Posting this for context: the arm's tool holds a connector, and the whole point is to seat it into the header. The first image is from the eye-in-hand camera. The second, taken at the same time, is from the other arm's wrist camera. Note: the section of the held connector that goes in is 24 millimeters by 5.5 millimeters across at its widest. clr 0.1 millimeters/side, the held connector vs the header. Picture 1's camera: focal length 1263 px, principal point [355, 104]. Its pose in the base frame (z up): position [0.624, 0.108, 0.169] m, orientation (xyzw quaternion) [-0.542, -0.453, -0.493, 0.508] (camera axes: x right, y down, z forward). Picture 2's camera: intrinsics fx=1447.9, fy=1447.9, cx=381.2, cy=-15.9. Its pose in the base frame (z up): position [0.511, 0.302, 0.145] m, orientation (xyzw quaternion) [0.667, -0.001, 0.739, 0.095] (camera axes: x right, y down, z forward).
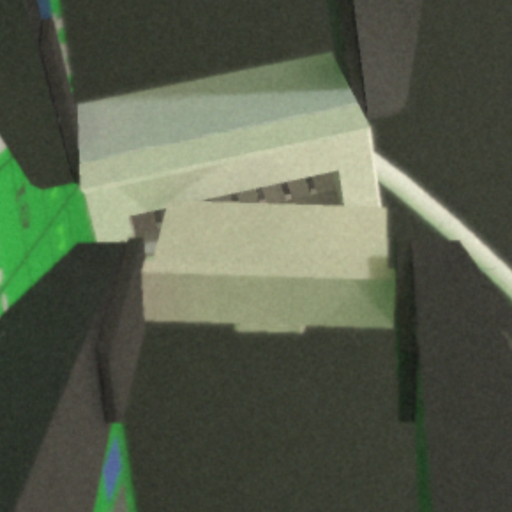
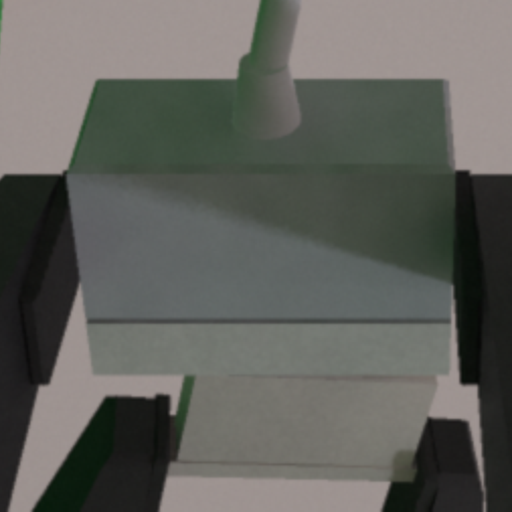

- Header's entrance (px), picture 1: [238, 214]
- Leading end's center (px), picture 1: [277, 223]
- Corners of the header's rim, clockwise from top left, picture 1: [128, 216], [338, 170], [345, 212], [138, 259]
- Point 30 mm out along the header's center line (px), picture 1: [280, 371]
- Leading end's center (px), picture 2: [317, 356]
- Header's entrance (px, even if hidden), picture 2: [276, 324]
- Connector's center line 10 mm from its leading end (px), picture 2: [297, 426]
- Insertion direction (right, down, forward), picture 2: [0.00, -0.87, -0.49]
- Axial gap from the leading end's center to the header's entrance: 4.0 mm
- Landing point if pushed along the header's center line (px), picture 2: [316, 325]
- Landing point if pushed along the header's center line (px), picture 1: [272, 206]
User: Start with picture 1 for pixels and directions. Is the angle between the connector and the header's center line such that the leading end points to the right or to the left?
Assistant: Right
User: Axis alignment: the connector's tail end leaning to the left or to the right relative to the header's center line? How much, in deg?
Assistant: 13° left
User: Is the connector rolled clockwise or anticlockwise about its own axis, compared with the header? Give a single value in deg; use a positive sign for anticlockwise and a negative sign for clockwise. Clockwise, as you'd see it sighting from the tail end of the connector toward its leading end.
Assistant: -9
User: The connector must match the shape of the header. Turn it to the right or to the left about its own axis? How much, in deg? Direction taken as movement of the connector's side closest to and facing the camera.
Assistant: 9° left
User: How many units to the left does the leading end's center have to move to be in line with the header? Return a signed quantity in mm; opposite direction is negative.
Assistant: 3.9
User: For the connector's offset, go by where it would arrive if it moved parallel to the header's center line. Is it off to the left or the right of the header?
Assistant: right
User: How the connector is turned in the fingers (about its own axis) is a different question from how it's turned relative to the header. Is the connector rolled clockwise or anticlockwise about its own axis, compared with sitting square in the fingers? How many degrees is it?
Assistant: 2° clockwise
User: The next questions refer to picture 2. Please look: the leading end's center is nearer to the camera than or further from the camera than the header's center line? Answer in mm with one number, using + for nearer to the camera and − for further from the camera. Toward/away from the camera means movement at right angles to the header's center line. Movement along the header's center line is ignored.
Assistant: 0.4
